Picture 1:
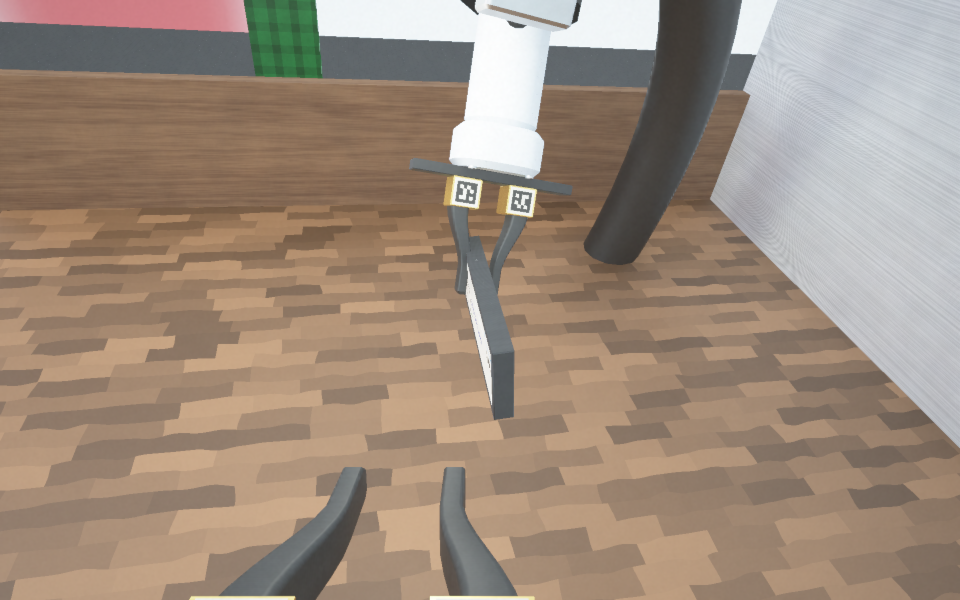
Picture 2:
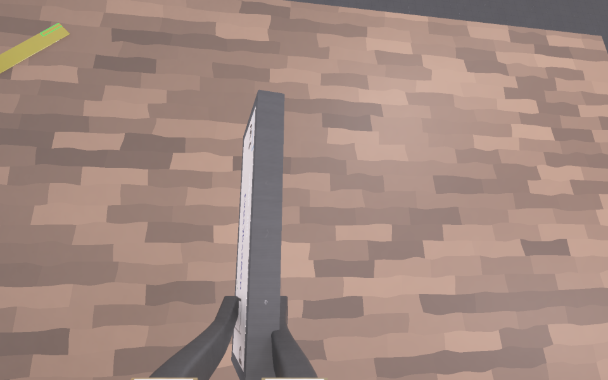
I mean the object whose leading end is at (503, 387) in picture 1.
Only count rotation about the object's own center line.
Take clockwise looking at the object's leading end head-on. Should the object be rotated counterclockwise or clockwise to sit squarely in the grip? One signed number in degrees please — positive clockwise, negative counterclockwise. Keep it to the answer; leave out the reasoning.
17
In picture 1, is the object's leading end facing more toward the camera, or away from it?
Toward
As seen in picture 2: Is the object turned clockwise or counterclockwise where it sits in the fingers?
Clockwise
